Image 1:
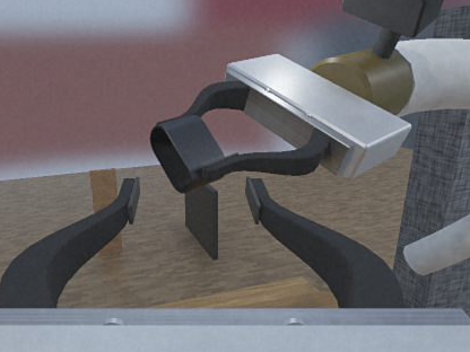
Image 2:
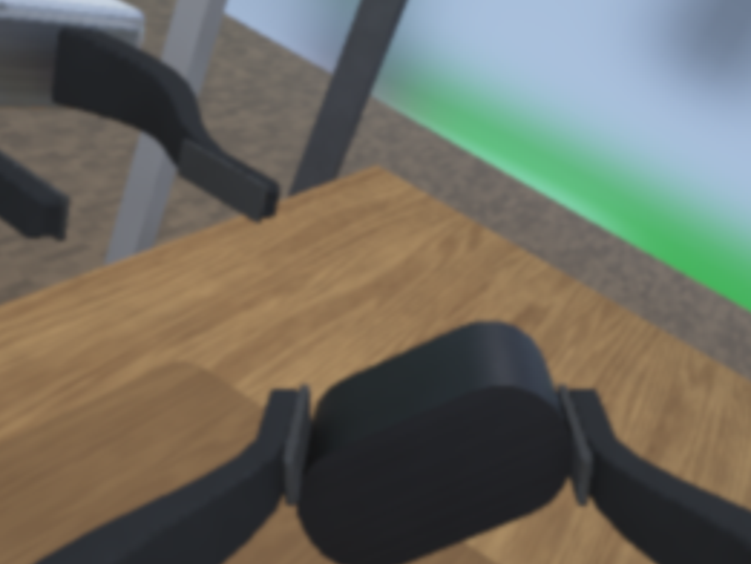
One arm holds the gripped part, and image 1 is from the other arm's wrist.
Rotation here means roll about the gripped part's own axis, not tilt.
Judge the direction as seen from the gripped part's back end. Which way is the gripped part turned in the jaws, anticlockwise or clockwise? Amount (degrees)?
25.7° anticlockwise
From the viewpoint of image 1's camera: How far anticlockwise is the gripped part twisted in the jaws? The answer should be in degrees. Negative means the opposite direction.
-25.7
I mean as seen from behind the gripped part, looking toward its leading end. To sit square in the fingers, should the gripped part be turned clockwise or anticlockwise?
Clockwise
